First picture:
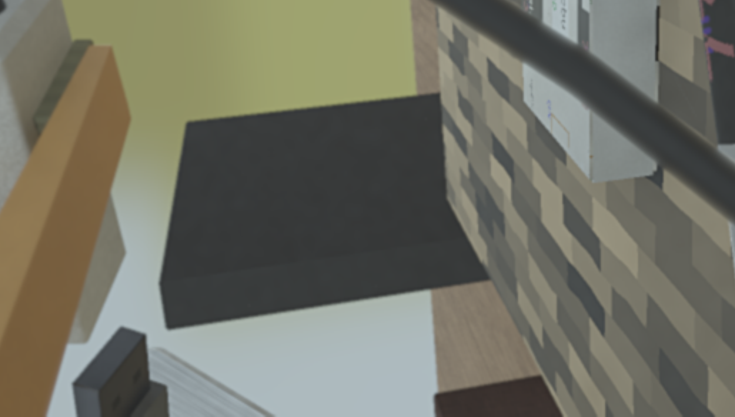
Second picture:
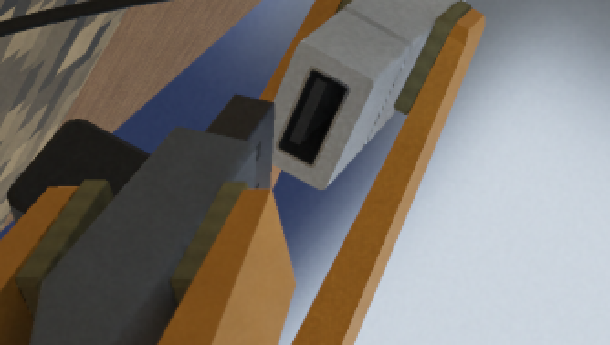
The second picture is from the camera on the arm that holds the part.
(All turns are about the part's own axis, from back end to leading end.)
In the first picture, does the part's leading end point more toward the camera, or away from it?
Toward
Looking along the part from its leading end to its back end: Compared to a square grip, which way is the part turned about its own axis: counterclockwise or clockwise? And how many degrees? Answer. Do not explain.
13° counterclockwise
